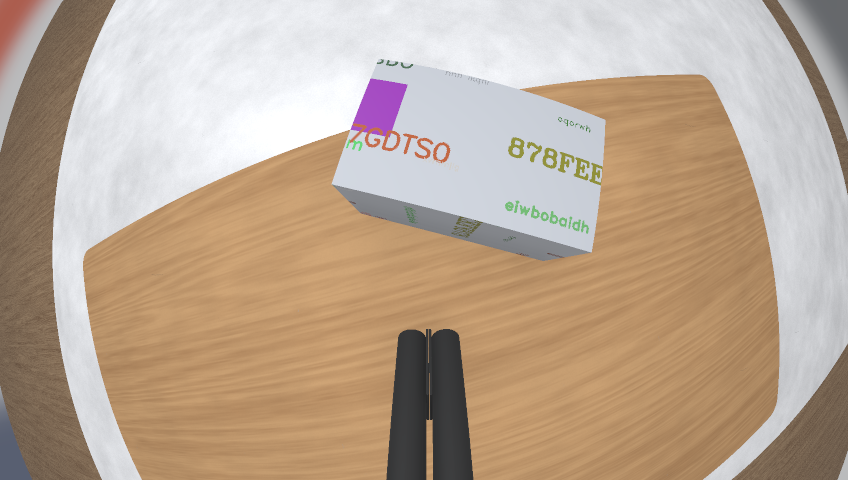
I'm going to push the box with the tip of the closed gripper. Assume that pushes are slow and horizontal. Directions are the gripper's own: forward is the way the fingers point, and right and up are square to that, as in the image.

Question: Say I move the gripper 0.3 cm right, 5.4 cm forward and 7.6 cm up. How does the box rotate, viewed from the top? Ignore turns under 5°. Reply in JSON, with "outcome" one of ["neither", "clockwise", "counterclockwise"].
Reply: {"outcome": "clockwise"}

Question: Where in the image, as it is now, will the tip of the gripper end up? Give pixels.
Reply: [433, 158]
